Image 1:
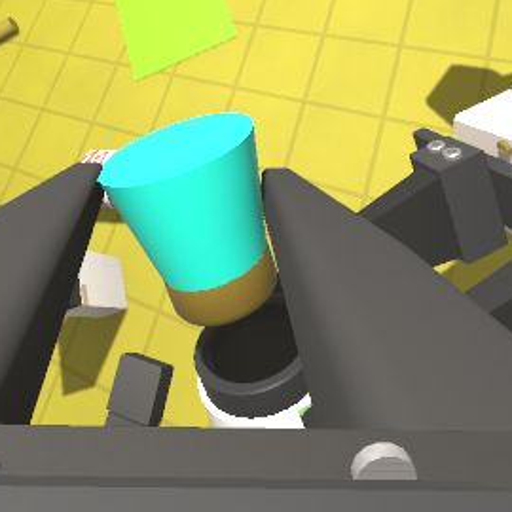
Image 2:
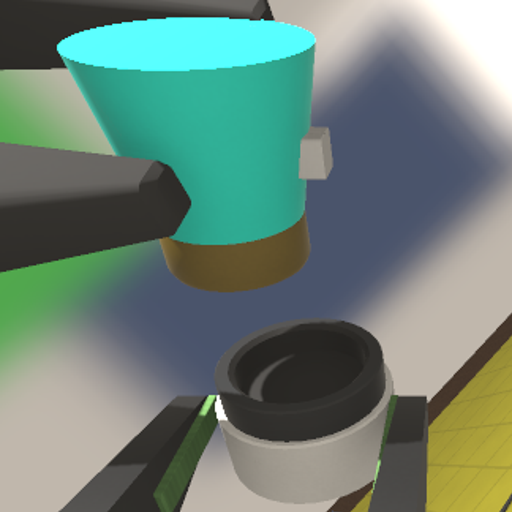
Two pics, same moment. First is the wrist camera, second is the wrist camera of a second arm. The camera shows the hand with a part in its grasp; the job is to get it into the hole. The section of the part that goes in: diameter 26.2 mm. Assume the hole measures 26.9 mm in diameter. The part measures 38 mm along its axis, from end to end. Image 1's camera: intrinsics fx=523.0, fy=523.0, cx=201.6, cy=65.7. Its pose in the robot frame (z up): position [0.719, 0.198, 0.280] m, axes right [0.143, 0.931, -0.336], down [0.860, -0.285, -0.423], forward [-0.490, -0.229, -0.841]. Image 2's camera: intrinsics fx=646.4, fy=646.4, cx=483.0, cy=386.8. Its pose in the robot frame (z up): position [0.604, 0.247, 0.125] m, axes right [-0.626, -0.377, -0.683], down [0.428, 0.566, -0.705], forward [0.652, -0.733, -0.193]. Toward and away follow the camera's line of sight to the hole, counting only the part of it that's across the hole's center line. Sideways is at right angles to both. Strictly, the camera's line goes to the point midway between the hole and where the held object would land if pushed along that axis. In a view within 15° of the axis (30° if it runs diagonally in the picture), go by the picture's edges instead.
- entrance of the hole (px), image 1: (254, 336)
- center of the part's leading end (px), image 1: (226, 288)
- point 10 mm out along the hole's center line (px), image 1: (242, 305)
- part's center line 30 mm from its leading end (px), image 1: (185, 176)
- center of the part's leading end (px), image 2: (242, 258)
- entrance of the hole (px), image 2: (300, 360)
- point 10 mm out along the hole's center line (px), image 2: (291, 319)
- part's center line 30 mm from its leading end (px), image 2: (204, 92)
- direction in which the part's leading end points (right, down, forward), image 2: [-0.03, 0.78, 0.63]
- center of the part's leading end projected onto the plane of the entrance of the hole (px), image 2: (265, 352)
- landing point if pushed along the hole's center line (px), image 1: (254, 362)
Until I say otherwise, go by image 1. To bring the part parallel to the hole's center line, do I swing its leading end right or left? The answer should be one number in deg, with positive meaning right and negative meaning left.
1
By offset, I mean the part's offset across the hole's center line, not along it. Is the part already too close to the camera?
Yes
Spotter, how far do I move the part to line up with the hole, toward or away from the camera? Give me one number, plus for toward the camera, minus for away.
-8.1 mm
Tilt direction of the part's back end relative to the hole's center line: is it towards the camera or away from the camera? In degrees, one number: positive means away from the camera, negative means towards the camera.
2
